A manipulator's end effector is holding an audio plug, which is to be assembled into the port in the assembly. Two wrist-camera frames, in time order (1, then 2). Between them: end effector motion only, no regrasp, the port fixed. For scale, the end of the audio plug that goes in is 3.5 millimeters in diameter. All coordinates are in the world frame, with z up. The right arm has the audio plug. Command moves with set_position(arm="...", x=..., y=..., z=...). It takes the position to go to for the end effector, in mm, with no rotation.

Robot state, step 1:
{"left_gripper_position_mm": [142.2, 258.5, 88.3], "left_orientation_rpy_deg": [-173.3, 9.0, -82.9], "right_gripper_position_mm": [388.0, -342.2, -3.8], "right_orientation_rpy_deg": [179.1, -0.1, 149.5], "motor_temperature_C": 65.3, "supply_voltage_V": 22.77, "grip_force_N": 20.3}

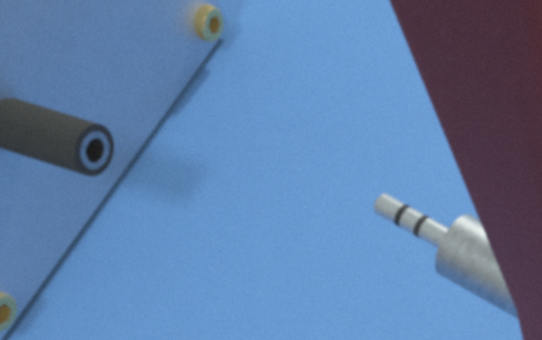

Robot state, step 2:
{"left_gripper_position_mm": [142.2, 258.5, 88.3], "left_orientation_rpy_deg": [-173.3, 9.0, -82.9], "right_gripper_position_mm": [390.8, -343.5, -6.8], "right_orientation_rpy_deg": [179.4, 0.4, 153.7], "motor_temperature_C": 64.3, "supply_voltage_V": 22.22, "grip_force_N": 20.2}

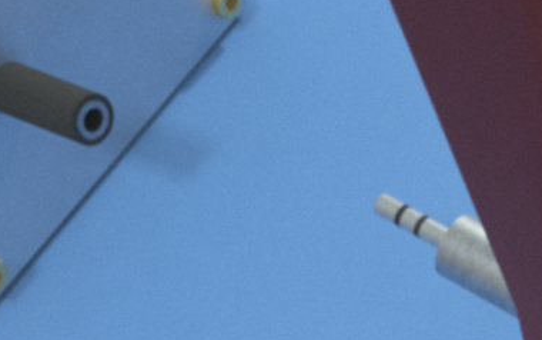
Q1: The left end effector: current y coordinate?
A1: 258.5 mm

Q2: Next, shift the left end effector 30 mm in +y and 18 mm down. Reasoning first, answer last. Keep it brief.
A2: Now at [142.2, 258.5, 88.3]
Move by [0.0, 30.0, -18.0]
x: 142.2 + 0.0 = 142.2
y: 258.5 + 30.0 = 288.5
z: 88.3 - 18.0 = 70.3
Answer: set_position(arm="left", x=142.2, y=288.5, z=70.3)
